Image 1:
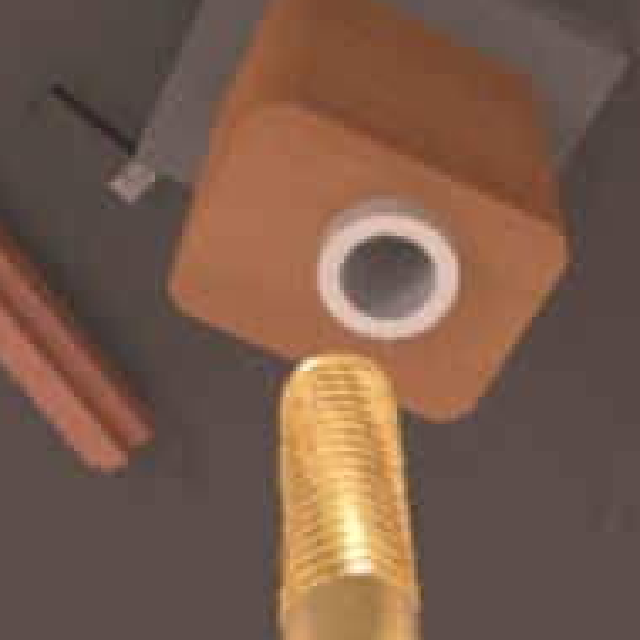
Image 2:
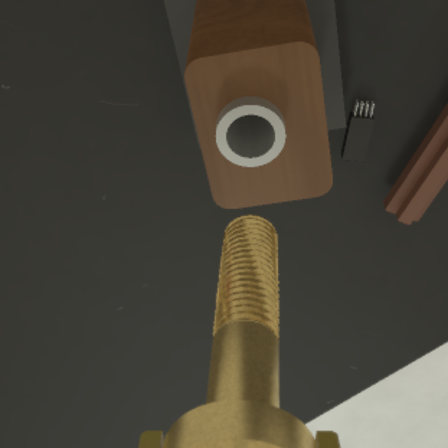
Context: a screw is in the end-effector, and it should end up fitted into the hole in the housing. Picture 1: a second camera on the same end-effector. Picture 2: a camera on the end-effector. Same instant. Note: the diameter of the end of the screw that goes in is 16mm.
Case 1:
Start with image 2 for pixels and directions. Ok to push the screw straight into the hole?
No. Tilt the screw's tail end 2° to the right and 4° away from the viewer, pivoting on its tip. Shift the screw 0.8 mm to the right and 8.4 mm toward the viewer. Then slide it straight in.
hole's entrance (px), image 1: (387, 278)
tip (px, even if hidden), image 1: (338, 397)
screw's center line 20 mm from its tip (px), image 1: (343, 484)
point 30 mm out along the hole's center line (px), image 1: (385, 373)
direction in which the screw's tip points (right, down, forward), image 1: [-0.04, -0.54, 0.84]
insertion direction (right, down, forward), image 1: [0.03, -0.54, 0.84]
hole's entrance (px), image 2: (250, 136)
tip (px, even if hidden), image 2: (250, 236)
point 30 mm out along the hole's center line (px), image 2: (252, 184)
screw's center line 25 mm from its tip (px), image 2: (248, 289)
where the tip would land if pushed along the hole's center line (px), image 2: (248, 158)
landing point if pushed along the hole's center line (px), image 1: (349, 248)
